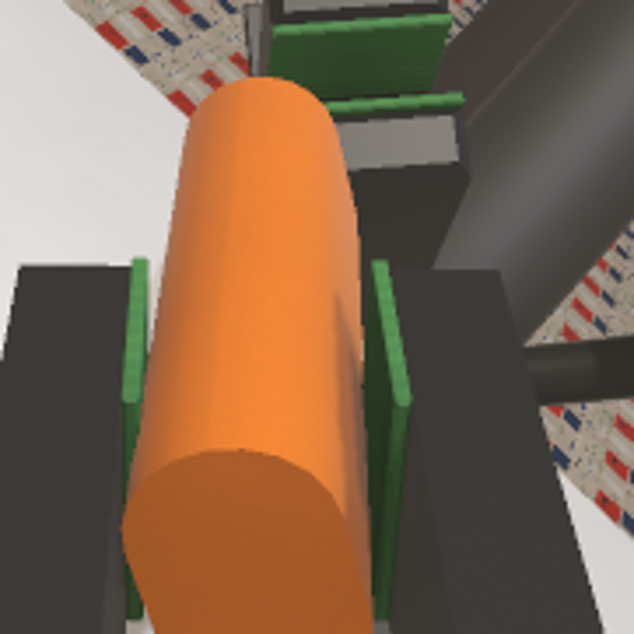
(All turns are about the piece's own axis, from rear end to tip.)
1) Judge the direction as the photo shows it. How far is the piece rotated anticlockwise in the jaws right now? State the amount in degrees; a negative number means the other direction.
15
